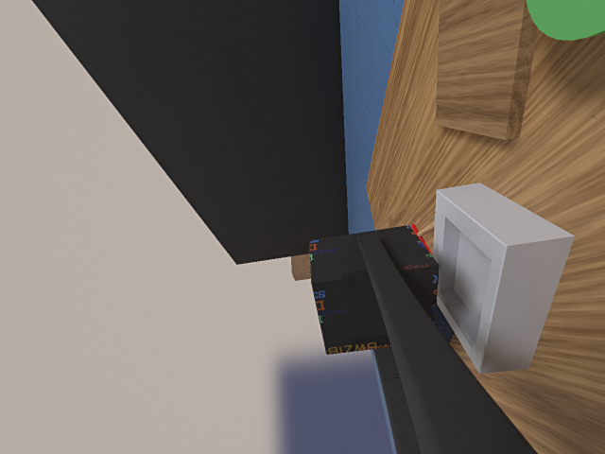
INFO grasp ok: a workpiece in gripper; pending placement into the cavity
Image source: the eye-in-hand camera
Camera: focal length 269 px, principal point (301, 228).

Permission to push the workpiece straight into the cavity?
Yes. It's lined up and straight, so guide it straight in.

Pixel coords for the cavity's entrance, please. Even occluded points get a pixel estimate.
(456, 279)

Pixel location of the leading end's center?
(421, 281)

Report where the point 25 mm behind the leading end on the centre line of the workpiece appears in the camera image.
(369, 288)

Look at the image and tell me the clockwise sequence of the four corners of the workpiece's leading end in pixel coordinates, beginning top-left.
(410, 226), (439, 265), (433, 340), (409, 292)

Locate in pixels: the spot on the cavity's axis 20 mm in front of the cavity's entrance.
(413, 285)

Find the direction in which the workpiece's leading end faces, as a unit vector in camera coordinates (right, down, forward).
[0.98, -0.16, -0.09]

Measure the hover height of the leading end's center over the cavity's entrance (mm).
16

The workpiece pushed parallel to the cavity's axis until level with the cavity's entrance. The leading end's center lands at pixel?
(456, 276)
